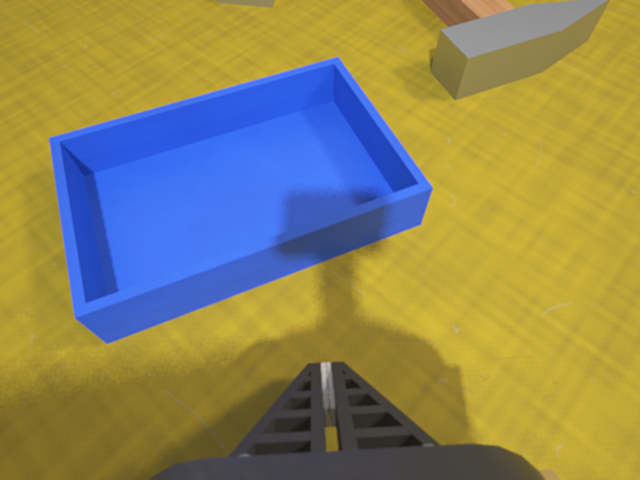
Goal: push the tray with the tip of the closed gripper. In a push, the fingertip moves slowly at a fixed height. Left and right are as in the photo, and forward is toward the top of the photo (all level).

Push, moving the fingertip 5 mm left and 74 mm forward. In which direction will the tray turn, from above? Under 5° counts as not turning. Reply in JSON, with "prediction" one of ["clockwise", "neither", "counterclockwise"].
{"prediction": "counterclockwise"}

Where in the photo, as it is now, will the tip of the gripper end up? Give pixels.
(312, 197)

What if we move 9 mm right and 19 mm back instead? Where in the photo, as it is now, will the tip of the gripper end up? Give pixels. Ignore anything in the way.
(354, 431)

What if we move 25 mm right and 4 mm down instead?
(396, 373)

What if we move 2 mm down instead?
(325, 372)
